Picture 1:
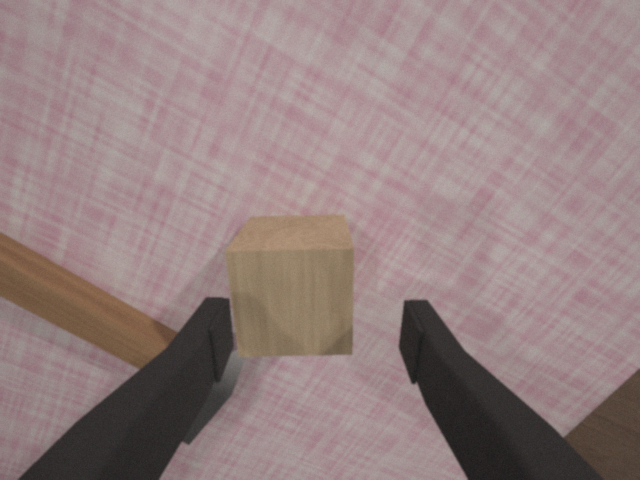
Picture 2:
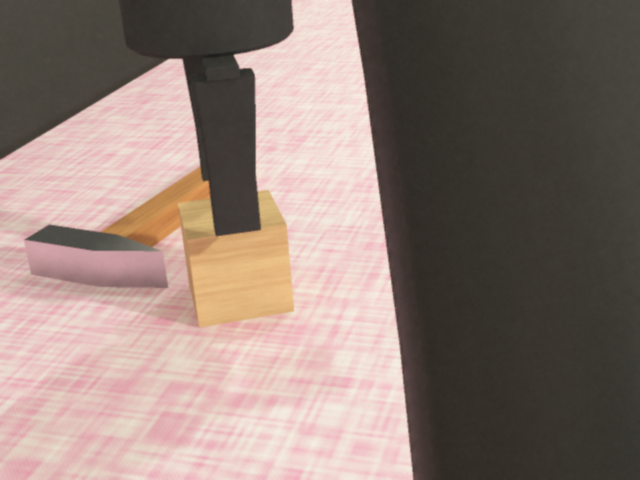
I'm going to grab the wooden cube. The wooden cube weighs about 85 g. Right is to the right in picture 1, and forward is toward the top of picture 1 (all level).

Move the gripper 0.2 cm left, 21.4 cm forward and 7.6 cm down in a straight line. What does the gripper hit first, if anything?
The wooden cube
